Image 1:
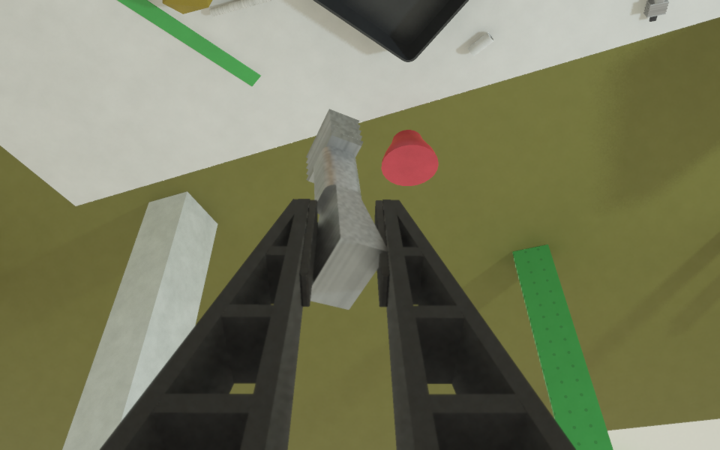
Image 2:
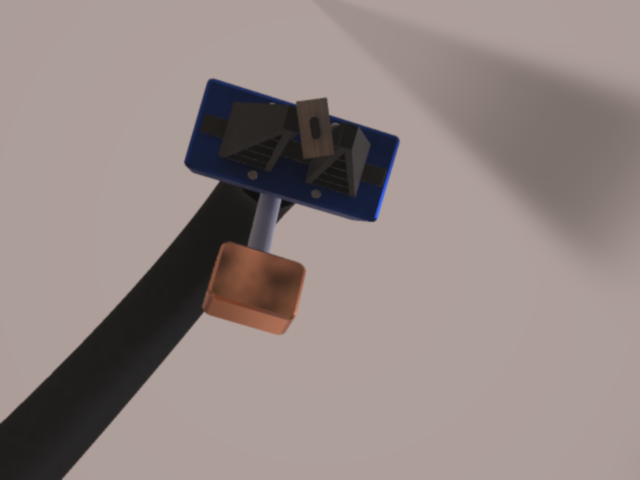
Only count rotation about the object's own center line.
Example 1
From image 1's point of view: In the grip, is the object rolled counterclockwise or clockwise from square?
clockwise
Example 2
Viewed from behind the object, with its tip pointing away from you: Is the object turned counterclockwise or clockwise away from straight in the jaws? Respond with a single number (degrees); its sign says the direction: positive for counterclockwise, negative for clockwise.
-25
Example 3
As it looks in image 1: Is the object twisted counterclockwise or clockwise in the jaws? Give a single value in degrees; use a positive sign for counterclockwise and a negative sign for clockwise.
-25
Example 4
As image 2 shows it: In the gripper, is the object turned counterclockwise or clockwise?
counterclockwise
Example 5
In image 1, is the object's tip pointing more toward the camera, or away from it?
away
